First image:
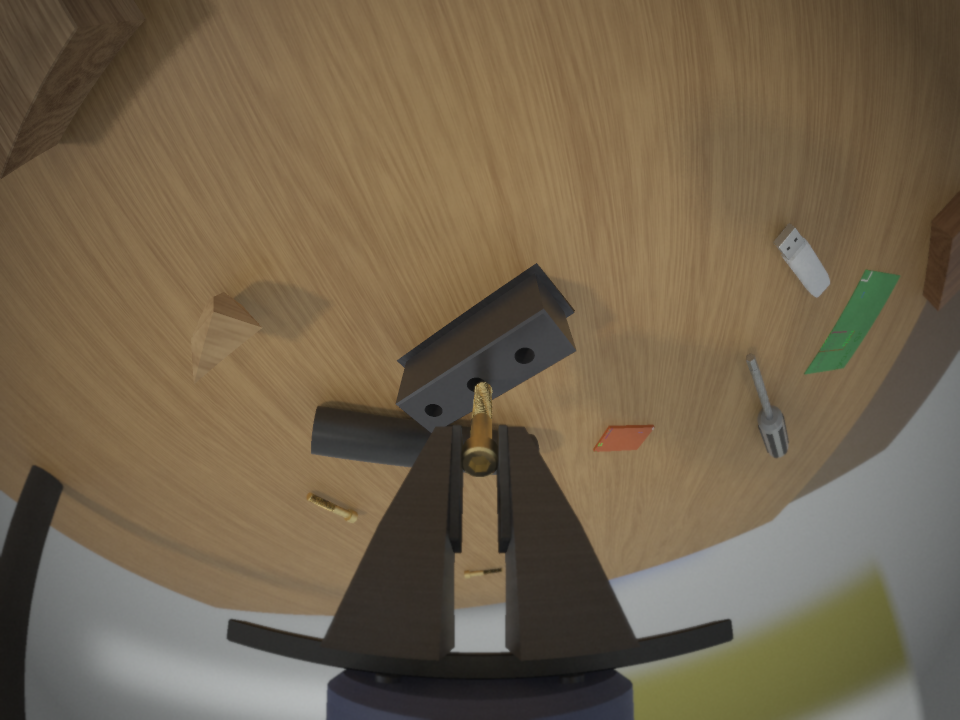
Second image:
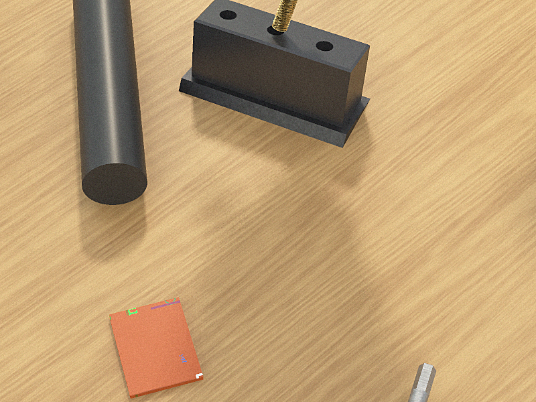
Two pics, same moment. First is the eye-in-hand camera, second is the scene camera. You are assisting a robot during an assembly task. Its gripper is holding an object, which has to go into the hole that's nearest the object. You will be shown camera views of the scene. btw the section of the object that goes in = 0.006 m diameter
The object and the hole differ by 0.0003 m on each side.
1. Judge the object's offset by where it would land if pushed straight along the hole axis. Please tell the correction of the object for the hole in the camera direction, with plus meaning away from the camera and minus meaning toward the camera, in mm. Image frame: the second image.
+2.1 mm
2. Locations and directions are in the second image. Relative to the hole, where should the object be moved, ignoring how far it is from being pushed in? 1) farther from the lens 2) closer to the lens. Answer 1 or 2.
1
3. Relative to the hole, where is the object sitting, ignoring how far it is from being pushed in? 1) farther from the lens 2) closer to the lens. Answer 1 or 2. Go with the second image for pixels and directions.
2
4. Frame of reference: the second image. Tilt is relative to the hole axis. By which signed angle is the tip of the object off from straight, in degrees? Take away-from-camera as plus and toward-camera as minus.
-9°
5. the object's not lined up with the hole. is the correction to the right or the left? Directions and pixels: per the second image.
to the left
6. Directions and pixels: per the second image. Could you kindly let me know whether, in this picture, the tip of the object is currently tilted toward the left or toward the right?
The tip is tilted toward the left.
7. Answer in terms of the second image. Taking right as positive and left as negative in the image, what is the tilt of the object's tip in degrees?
-13°
